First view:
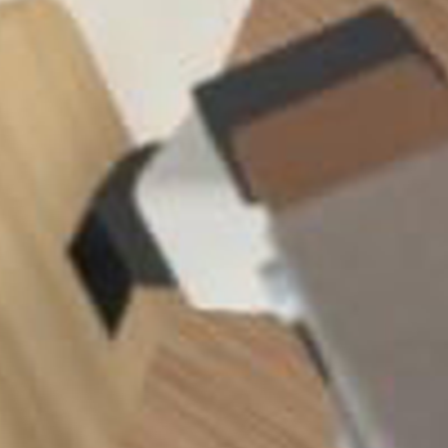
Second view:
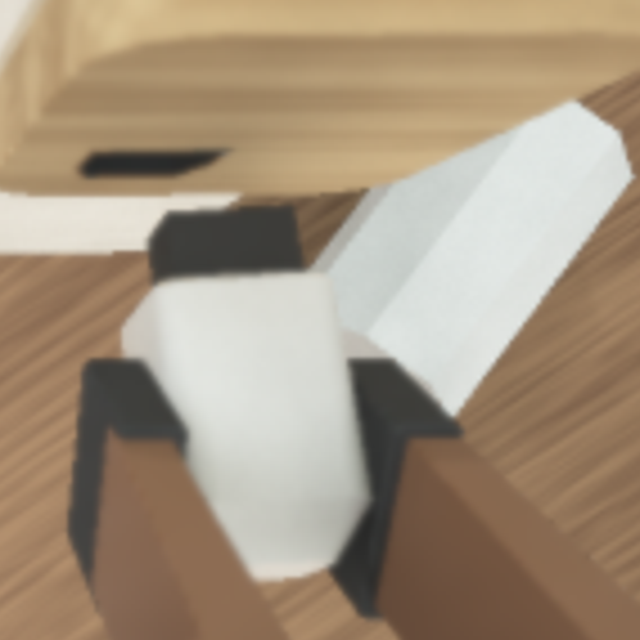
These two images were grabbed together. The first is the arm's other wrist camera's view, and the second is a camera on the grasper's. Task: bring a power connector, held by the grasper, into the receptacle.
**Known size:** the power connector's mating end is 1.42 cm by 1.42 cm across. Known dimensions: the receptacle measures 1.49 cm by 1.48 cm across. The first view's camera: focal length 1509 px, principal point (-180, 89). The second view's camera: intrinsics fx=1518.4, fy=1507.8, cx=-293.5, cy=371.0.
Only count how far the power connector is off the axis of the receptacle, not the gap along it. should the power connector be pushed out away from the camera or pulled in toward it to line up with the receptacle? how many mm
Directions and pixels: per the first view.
pushed out away from the camera, 4 mm

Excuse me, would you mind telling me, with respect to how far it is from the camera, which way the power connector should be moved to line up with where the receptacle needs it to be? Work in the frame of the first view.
Farther from the camera

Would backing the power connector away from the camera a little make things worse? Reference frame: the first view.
No

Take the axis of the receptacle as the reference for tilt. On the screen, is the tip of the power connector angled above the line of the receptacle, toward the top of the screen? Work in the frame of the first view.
Yes

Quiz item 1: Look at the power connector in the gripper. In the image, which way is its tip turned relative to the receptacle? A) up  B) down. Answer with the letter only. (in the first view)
A

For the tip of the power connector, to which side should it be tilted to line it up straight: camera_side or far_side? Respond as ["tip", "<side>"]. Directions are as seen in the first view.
["tip", "camera_side"]

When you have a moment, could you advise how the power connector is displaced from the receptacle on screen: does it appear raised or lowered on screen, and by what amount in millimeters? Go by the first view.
Raised, 6 mm

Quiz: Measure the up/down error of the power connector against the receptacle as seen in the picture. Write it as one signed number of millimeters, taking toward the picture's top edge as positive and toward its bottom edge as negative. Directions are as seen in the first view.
+6 mm

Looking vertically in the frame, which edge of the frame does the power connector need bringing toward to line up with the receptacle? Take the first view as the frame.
The bottom edge
